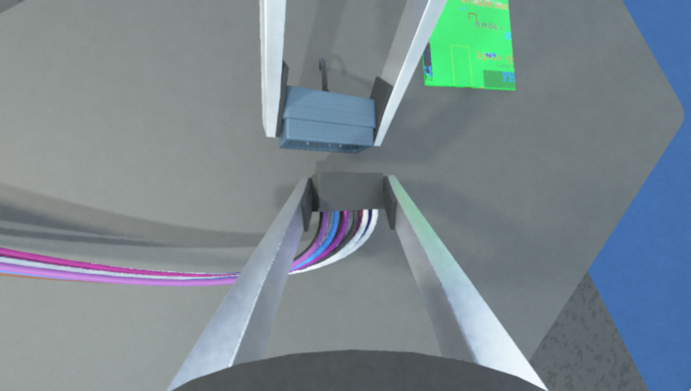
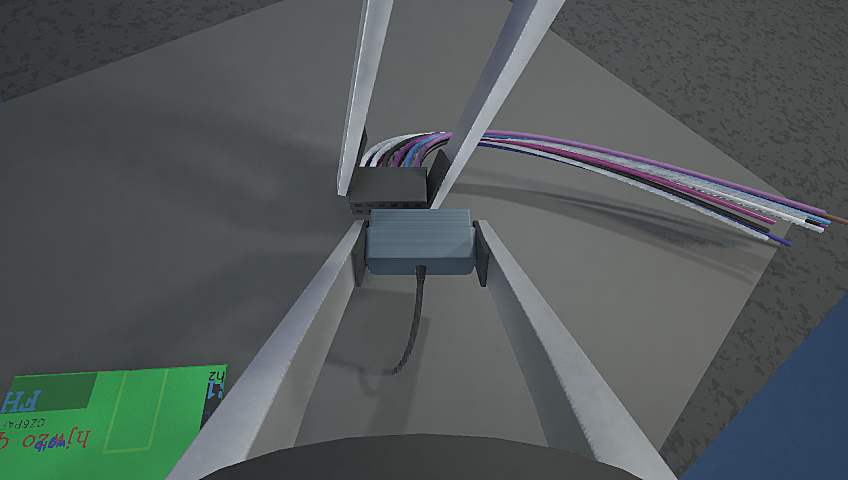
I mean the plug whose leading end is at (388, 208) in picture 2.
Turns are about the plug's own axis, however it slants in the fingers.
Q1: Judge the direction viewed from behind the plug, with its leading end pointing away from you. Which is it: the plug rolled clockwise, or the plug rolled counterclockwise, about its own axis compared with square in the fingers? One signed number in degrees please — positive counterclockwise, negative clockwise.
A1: -23

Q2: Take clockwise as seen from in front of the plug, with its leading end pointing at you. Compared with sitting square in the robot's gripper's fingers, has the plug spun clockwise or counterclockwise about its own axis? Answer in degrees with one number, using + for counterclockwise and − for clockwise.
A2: 23
